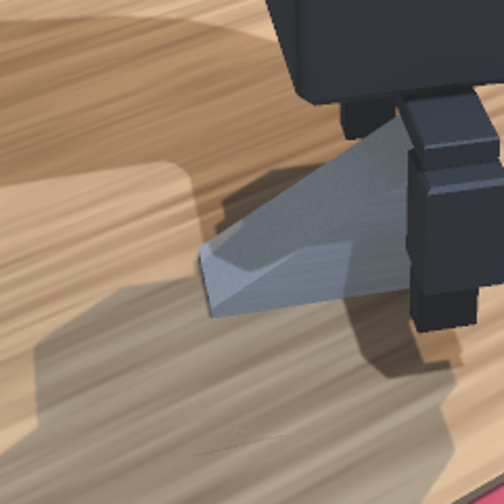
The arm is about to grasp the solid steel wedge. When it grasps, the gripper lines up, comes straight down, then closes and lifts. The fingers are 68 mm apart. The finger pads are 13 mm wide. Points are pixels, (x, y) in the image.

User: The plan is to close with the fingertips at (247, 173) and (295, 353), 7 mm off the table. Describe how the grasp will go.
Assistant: It's held firmly, and lifts cleanly.
